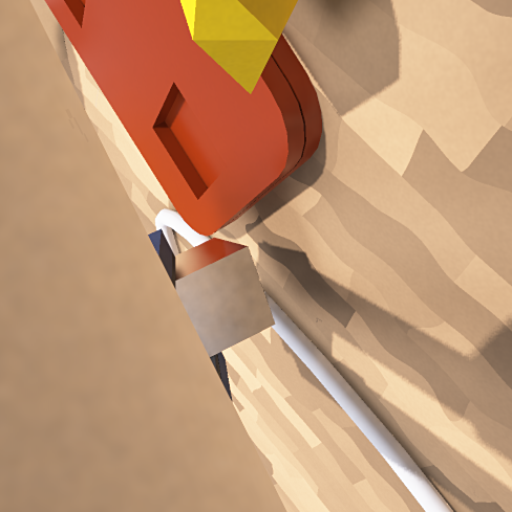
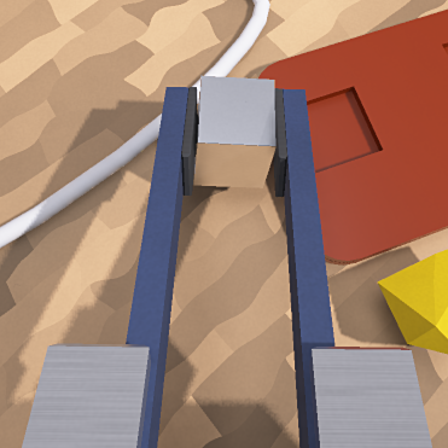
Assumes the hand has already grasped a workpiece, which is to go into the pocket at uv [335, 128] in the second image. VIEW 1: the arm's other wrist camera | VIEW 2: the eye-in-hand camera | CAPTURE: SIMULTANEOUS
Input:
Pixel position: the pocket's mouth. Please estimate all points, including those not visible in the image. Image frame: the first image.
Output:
(186, 145)

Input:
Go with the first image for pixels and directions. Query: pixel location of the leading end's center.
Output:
(243, 278)

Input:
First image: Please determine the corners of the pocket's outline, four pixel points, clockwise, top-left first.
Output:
(173, 81), (227, 166), (197, 200), (152, 127)

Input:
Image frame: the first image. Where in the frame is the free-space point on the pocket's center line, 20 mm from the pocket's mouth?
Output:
(111, 187)

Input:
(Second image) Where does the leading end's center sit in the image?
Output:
(229, 154)

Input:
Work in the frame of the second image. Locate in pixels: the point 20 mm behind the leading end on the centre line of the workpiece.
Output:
(235, 119)

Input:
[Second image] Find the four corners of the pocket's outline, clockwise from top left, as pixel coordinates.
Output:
(288, 106), (353, 86), (383, 149), (315, 173)

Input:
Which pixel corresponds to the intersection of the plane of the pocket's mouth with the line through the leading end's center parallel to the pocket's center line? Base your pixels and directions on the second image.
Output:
(228, 160)

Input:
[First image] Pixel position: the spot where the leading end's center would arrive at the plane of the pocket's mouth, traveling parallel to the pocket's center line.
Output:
(261, 267)

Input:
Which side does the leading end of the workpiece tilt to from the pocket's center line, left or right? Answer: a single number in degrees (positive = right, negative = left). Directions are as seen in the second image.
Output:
-1

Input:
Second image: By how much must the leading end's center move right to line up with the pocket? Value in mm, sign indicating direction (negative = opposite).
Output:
26.2

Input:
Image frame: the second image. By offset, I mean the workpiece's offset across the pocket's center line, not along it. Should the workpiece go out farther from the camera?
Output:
Yes

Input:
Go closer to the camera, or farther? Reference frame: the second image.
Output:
Farther.

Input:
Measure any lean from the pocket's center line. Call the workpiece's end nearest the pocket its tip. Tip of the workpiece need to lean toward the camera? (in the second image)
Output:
No

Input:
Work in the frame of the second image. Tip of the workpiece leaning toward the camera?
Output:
Yes

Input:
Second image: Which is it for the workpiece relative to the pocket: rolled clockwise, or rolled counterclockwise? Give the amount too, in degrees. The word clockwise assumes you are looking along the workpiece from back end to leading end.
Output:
Clockwise, 20°

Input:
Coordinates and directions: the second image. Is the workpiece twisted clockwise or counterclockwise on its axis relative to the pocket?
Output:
Clockwise

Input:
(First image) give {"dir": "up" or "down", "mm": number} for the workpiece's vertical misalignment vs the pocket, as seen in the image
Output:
{"dir": "down", "mm": 31.7}

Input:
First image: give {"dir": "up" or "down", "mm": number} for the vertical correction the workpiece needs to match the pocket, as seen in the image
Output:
{"dir": "up", "mm": 31.7}
